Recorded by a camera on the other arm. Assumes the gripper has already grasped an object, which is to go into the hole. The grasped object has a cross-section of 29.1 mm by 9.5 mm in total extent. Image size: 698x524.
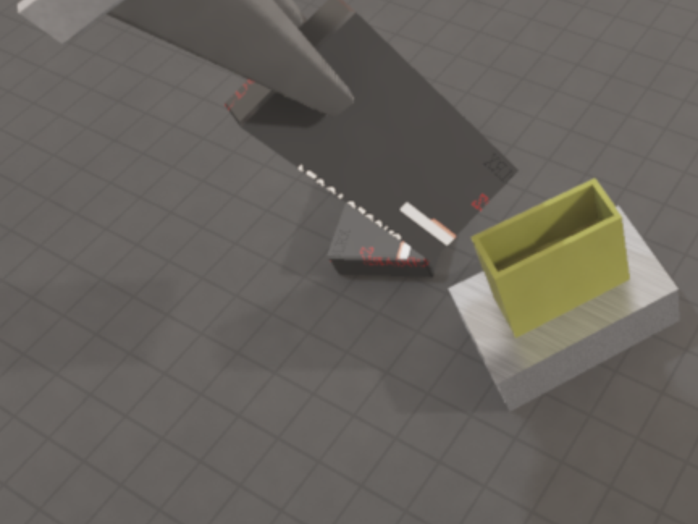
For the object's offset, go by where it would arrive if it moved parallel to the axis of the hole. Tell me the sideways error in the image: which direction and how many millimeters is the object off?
Left, 17 mm
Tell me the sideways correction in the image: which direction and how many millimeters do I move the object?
Right, 17 mm
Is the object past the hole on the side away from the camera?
Yes
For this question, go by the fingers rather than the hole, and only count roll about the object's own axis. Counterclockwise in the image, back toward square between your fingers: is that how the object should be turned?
No
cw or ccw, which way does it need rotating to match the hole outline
cw
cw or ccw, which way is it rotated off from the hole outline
ccw
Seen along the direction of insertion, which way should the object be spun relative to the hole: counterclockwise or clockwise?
It should be spun clockwise.
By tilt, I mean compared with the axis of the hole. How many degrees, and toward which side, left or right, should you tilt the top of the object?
22 degrees, right
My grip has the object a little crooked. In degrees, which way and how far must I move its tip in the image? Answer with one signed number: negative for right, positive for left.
22°
